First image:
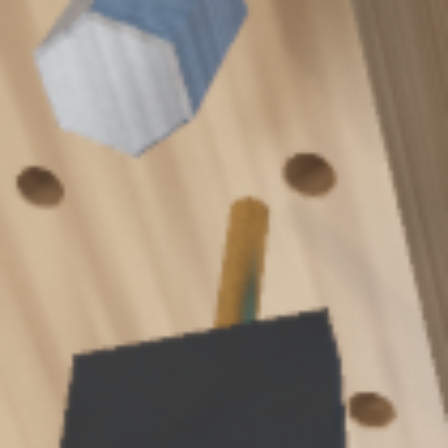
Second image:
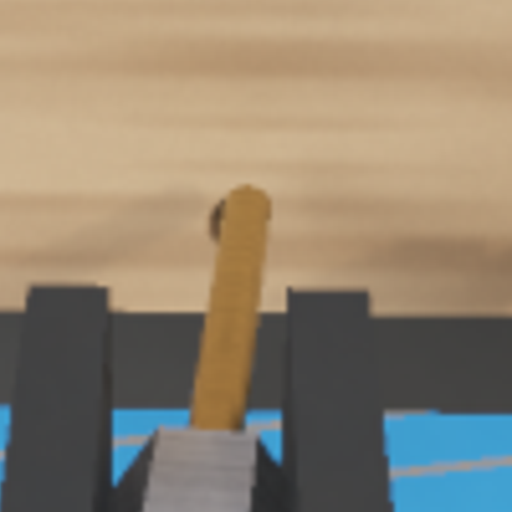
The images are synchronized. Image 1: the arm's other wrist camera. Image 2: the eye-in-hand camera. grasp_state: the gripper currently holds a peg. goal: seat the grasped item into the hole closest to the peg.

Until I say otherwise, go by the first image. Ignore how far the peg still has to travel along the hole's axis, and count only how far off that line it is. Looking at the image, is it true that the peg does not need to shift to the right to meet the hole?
No
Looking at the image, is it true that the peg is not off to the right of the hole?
Yes
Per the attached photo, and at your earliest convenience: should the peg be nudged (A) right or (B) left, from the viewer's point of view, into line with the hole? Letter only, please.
A
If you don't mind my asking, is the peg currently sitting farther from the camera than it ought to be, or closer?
farther
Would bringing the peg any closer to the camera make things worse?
No
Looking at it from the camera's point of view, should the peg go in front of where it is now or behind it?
front
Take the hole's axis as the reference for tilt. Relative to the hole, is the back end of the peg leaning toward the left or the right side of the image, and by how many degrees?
Toward the right side, 10 degrees
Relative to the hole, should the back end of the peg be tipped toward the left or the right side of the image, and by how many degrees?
Toward the left side, 10 degrees
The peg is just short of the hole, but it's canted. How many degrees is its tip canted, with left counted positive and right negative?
+10°
